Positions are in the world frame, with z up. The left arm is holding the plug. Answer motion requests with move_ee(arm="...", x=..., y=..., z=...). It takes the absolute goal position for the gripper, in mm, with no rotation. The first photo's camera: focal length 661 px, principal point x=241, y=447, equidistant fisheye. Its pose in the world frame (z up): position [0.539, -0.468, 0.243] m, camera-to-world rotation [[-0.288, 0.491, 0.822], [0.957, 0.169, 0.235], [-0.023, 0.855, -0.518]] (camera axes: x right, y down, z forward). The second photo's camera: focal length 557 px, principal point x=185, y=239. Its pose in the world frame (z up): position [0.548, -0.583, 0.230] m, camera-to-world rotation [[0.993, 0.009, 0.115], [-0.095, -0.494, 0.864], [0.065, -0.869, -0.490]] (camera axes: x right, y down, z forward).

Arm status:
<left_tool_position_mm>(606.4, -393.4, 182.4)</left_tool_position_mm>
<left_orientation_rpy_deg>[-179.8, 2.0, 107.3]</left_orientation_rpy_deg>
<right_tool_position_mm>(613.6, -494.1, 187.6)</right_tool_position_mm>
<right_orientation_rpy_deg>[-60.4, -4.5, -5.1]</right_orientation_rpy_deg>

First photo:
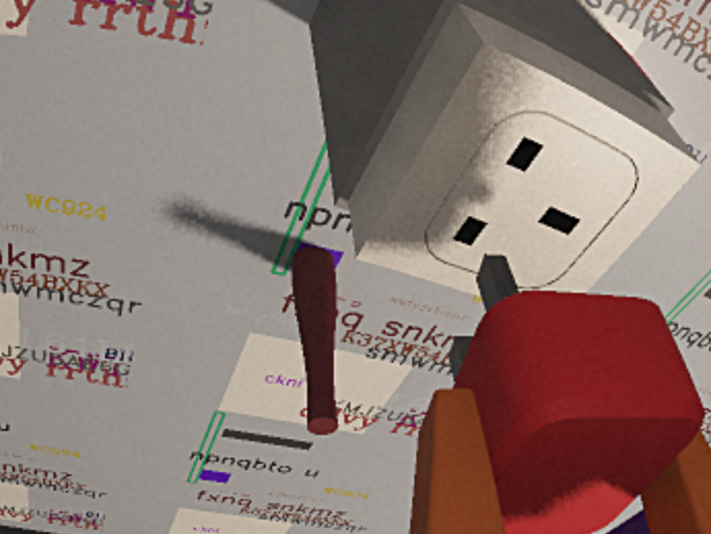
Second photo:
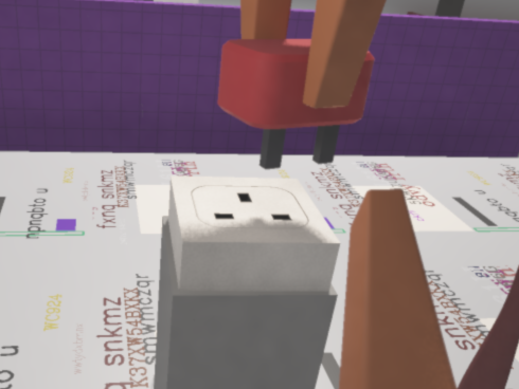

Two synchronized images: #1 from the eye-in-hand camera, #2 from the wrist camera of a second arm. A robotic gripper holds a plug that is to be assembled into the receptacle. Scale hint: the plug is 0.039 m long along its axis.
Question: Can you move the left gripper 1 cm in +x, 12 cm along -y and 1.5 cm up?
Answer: move_ee(arm="left", x=616.4, y=-513.4, z=197.4)
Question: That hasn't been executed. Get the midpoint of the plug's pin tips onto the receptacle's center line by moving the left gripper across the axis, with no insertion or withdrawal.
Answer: move_ee(arm="left", x=597.1, y=-389.2, z=182.4)
